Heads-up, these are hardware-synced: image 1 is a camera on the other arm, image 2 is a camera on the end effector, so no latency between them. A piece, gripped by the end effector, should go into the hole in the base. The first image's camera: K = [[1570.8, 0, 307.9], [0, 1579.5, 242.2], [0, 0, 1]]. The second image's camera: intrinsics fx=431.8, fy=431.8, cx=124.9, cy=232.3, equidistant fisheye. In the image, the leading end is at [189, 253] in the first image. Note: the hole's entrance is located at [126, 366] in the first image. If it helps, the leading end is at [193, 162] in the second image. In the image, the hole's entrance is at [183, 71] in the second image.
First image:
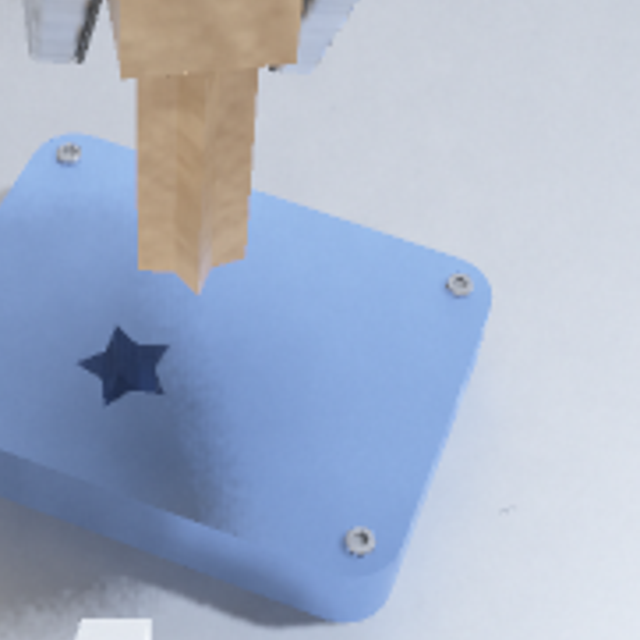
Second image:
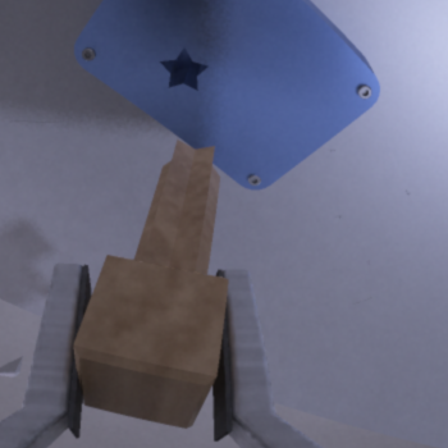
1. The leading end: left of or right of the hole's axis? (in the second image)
right
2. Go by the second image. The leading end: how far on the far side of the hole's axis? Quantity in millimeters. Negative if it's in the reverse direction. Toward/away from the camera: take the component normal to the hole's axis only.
5.5
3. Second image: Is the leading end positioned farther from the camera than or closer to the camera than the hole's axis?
farther
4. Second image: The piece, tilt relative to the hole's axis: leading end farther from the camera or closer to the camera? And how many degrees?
farther, 2 degrees
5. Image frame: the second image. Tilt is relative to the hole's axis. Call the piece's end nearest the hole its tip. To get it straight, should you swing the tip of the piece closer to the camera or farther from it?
closer
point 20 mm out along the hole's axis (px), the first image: [122, 284]
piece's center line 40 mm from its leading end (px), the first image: [195, 15]
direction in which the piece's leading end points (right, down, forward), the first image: [-0.08, 0.64, 0.77]
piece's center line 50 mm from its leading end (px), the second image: [149, 352]
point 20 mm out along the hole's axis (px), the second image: [171, 102]
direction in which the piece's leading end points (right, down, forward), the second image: [0.24, -0.68, 0.69]
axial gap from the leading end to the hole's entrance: 34.1 mm
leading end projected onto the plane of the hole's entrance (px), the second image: [208, 95]
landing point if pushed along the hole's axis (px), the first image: [188, 397]
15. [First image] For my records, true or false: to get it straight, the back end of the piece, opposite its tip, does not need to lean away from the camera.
True
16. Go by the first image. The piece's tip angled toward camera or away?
toward
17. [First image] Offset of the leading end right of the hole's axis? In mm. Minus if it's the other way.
8.8
